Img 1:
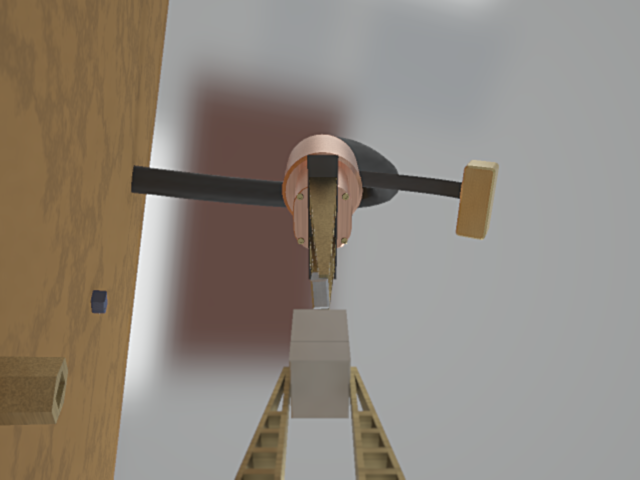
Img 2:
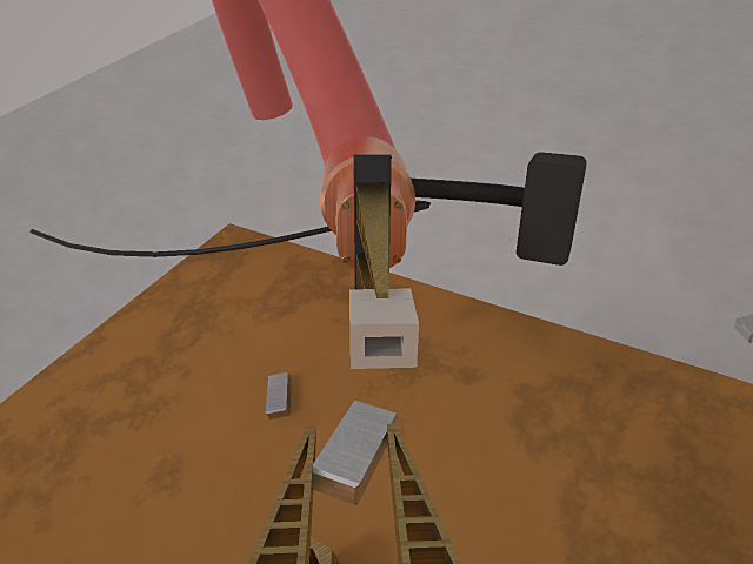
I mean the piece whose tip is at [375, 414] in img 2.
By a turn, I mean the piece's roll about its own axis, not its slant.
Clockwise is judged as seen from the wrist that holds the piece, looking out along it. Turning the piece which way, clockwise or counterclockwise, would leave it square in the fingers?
Counterclockwise

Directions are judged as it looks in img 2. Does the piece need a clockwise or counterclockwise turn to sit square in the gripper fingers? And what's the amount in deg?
Counterclockwise, 4°
